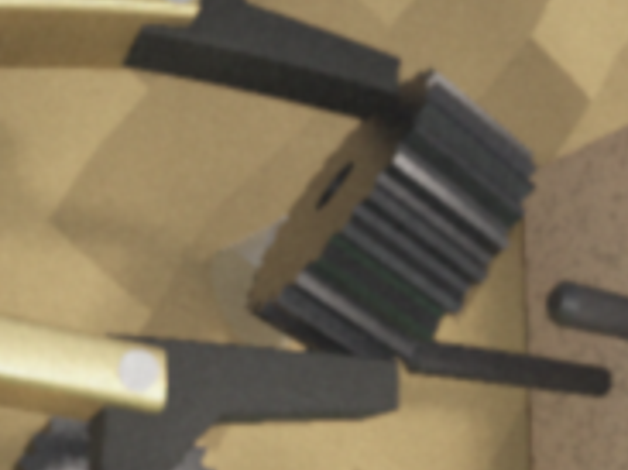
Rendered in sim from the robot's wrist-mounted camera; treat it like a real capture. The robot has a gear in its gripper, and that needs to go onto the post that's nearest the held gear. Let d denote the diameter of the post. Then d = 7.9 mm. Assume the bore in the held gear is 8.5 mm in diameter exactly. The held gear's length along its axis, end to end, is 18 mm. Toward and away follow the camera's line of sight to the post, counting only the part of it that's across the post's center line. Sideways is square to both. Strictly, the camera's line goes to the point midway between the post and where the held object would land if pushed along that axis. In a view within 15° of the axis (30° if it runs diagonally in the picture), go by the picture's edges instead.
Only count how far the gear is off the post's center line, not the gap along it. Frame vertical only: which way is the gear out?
Toward the top
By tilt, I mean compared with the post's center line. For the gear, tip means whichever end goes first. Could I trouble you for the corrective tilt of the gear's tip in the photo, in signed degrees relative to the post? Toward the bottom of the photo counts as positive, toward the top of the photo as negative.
-24°
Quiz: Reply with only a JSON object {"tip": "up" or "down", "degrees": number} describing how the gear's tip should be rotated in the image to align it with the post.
{"tip": "up", "degrees": 24}
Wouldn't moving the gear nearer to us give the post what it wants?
Yes
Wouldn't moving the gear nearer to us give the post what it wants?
Yes
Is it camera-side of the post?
No.
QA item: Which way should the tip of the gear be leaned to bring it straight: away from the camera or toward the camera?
The tip should be leaned 11° away from the camera.
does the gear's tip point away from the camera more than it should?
no
